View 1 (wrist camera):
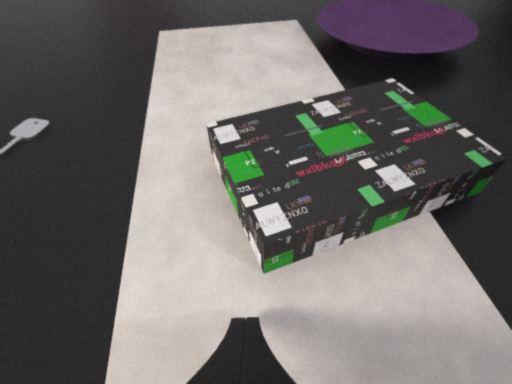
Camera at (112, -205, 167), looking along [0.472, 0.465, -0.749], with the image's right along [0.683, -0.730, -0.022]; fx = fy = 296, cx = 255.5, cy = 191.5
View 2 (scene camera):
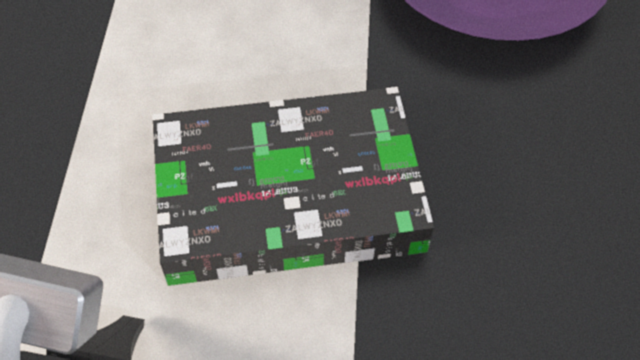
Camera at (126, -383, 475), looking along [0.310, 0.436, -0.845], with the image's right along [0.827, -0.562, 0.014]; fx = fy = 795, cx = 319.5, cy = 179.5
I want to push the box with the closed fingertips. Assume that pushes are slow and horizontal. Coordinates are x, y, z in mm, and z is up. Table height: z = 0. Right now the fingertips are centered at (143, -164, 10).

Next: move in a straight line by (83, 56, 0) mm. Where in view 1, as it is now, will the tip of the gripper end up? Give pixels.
(270, 181)

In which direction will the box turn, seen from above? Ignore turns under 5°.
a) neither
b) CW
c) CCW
b

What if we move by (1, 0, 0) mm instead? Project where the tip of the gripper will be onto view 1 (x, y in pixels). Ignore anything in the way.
(247, 319)

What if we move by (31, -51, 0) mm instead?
(364, 346)
